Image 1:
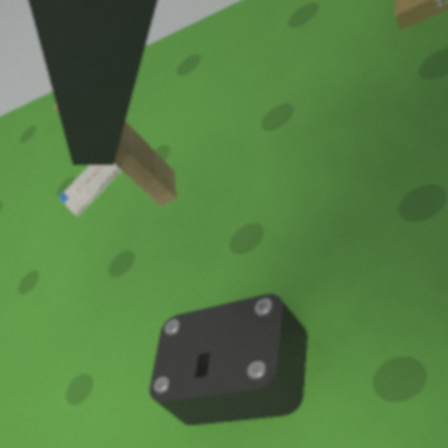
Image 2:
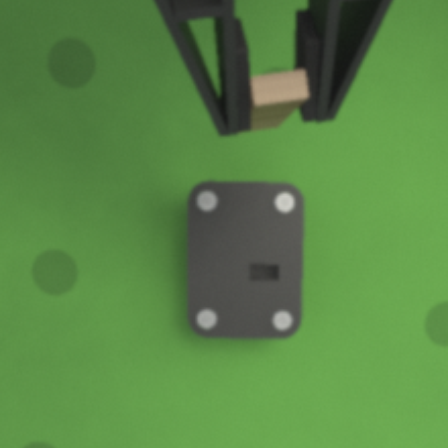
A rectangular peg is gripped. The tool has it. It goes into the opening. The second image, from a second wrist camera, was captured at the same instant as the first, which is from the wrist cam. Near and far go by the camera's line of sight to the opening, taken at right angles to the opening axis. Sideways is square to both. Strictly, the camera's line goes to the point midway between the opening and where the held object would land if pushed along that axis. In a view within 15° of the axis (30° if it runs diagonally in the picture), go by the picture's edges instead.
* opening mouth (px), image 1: x=202, y=365
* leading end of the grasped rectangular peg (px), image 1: x=167, y=188
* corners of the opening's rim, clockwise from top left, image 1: x=198, y=354, x=210, y=351, x=207, y=376, x=194, y=378
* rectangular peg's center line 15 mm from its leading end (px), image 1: x=124, y=146
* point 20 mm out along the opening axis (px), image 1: x=166, y=331
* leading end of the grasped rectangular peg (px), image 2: x=256, y=119
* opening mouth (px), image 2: x=264, y=272
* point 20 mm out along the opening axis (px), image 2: x=263, y=275
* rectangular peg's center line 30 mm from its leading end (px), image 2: x=277, y=90
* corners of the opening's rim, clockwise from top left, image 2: x=249, y=263, x=279, y=264, x=279, y=280, x=248, y=279
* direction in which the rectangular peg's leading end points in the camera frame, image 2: [-0.13, -0.19, 0.97]
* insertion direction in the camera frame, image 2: [0.00, -0.18, 0.98]
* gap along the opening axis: 66.3 mm
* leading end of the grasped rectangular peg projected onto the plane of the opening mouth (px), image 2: x=260, y=156
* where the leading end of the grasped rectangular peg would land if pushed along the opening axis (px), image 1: x=300, y=344
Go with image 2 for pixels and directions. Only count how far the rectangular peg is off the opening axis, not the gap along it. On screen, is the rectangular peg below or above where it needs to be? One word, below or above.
above
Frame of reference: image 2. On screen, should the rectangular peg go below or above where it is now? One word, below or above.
below
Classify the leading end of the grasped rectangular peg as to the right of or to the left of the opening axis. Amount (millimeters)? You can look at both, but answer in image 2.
left, 0.8 mm
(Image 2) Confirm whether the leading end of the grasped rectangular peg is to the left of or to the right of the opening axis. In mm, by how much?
left, 0.8 mm
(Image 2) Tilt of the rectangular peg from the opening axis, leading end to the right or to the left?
left
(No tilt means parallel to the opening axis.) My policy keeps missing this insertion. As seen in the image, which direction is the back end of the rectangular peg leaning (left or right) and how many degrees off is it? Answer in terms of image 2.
Right, 7.1 degrees
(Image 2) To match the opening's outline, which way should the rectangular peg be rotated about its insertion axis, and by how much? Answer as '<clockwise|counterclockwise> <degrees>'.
clockwise 9.8
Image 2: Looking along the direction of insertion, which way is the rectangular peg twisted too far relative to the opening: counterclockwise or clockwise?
counterclockwise
